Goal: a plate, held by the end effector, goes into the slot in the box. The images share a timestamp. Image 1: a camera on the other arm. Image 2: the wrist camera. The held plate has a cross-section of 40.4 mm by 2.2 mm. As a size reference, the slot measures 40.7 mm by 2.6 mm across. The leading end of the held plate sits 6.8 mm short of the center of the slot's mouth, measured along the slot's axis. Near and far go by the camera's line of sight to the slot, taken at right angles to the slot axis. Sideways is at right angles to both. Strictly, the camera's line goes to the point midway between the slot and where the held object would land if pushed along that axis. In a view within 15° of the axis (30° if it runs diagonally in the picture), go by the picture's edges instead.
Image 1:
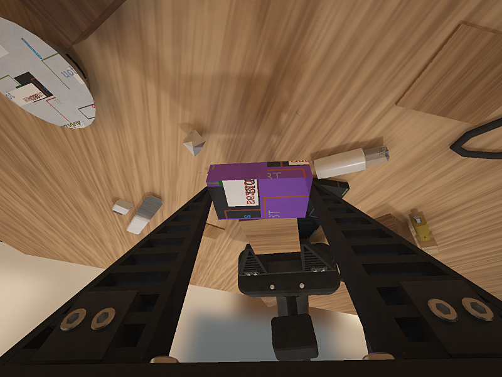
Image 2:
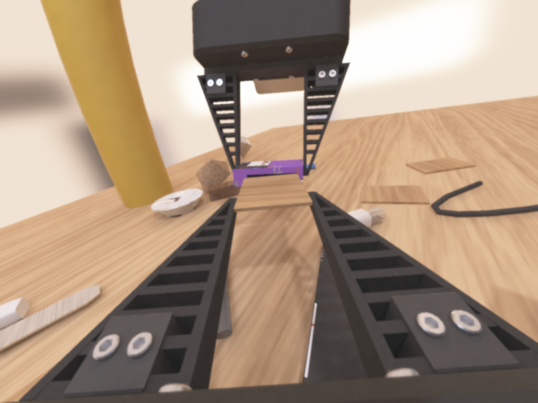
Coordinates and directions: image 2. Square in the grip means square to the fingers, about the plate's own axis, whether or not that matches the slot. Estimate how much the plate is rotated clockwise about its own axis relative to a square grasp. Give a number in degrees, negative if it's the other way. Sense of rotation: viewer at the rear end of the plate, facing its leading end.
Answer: 0
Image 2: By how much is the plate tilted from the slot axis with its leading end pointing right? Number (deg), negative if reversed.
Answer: -9
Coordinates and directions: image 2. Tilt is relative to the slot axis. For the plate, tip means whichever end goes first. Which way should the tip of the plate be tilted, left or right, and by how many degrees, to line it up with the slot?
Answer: Right, 9 degrees
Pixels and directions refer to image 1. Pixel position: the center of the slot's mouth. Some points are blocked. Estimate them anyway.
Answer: (266, 211)
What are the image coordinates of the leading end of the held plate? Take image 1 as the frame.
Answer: (266, 217)
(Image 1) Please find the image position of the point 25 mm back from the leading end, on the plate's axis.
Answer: (272, 235)
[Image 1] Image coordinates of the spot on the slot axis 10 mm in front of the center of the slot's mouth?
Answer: (266, 220)
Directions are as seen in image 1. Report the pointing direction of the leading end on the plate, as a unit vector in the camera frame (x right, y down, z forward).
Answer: [-0.23, -0.67, -0.71]
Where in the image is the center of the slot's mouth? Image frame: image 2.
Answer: (271, 175)
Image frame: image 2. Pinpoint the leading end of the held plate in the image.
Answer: (270, 177)
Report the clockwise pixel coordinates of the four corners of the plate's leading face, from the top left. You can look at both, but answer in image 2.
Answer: (244, 178), (297, 173), (297, 176), (244, 181)
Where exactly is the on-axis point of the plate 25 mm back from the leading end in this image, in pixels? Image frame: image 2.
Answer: (271, 187)
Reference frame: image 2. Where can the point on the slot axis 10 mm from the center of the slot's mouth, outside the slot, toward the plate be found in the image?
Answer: (270, 178)
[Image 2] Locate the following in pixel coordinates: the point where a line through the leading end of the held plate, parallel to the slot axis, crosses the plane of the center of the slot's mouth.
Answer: (271, 175)
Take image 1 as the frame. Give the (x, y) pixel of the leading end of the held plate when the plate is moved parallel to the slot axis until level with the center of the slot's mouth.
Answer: (266, 211)
